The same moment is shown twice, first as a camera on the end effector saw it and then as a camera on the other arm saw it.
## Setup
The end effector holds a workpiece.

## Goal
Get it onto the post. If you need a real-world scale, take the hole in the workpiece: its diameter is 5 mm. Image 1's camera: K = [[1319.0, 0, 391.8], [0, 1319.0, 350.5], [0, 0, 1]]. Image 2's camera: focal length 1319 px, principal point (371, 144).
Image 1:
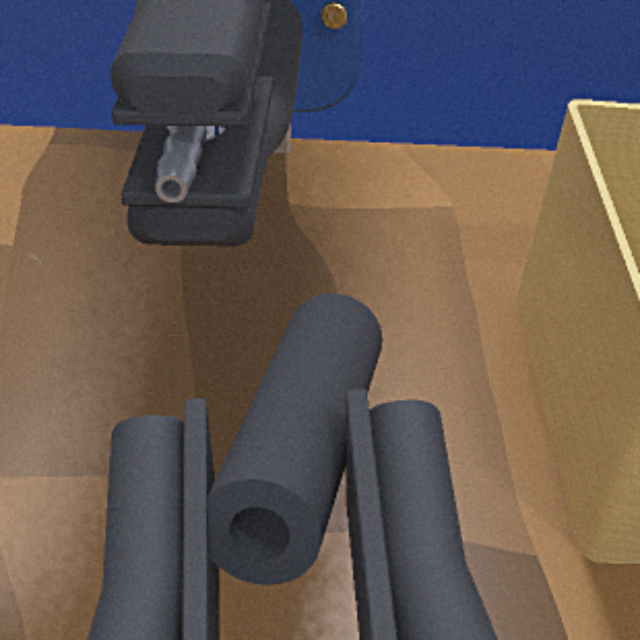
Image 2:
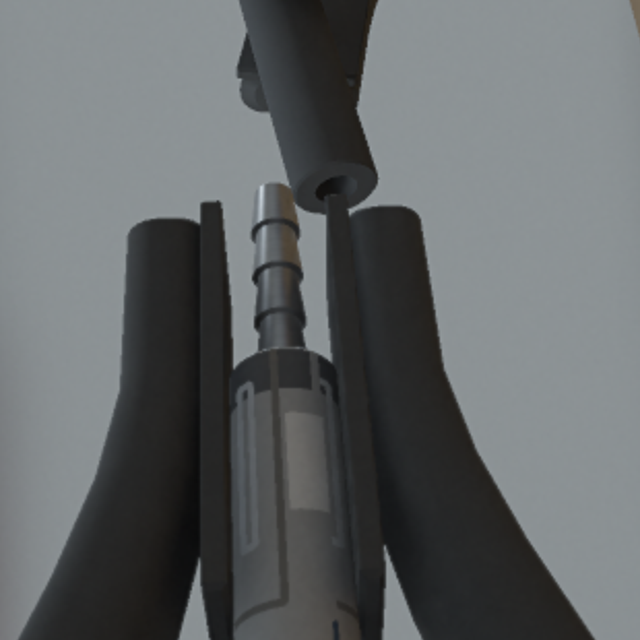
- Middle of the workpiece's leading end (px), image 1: (335, 336)
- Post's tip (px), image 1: (171, 189)
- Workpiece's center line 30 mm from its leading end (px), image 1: (279, 480)
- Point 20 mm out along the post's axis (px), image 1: (143, 282)
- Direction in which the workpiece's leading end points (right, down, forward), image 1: [0.12, -0.43, 0.89]
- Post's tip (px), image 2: (273, 195)
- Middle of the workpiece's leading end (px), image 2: (336, 189)
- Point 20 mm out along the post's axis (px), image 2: (266, 56)
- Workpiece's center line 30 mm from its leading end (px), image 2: (281, 6)
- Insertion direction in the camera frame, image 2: [0.09, 0.71, -0.70]
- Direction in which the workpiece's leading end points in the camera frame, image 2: [0.25, 0.77, -0.59]
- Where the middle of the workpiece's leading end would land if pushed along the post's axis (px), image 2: (349, 317)
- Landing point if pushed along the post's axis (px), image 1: (342, 246)

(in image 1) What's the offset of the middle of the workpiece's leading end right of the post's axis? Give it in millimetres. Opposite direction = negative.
20.8

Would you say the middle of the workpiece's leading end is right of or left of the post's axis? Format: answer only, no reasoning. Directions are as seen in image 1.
Right

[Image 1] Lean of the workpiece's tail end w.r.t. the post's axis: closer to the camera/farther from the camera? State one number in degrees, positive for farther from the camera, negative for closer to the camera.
-8

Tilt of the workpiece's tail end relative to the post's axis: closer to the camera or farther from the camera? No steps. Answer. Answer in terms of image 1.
Closer

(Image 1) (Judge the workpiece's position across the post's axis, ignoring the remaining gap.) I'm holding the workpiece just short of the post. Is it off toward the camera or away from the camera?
It's off away from the camera.

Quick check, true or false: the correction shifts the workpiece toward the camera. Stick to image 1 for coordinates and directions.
True
